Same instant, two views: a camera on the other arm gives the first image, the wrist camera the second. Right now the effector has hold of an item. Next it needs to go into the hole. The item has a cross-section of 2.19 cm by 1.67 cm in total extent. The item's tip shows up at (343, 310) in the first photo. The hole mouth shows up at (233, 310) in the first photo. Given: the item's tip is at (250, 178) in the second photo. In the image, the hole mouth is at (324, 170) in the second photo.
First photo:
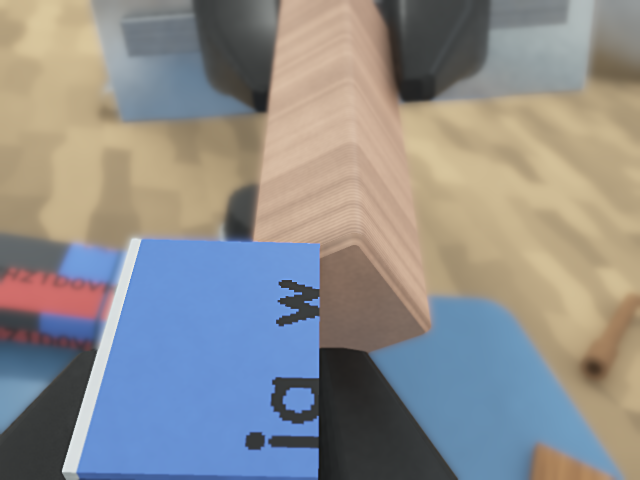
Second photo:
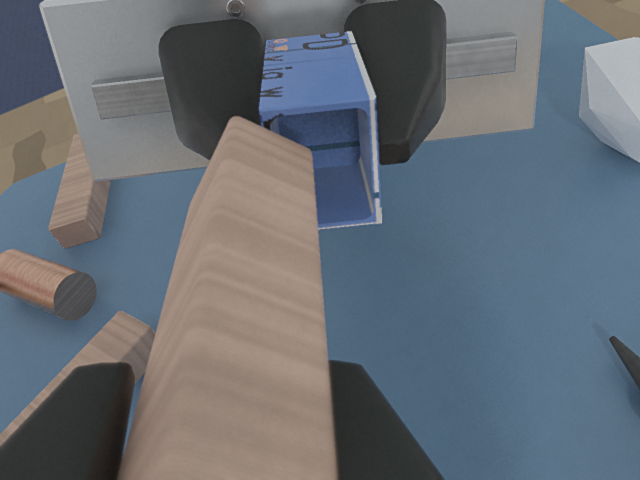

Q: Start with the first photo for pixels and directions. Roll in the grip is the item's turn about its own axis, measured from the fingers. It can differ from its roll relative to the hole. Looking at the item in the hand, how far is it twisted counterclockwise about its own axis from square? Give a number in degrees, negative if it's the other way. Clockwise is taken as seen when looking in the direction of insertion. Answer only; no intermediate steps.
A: -26

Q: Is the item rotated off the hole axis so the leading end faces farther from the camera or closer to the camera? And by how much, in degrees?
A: closer, 1 degree

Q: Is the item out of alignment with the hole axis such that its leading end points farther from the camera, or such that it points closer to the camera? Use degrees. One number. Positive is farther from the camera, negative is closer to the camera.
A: -1

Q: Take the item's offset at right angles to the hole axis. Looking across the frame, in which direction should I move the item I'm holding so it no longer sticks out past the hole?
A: To the left.

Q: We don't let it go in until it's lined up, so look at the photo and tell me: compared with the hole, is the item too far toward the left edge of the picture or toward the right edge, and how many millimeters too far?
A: Toward the right edge, 14.3 mm

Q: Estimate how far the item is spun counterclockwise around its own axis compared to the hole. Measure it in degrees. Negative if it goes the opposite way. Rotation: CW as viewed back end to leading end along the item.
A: -33

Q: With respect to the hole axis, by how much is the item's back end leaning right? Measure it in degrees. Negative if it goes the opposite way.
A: 0
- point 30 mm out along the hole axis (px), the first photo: (251, 164)
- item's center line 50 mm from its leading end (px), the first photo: (338, 101)
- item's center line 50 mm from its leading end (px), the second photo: (230, 358)
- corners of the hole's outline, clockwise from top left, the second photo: (268, 117), (368, 106), (374, 218), (284, 227)
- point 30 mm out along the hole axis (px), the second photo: (334, 253)
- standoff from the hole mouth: 0.4 mm
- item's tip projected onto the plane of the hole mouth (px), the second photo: (250, 177)
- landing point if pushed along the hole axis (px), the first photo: (343, 313)

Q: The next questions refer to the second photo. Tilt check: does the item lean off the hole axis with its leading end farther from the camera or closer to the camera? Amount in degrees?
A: closer, 1 degree
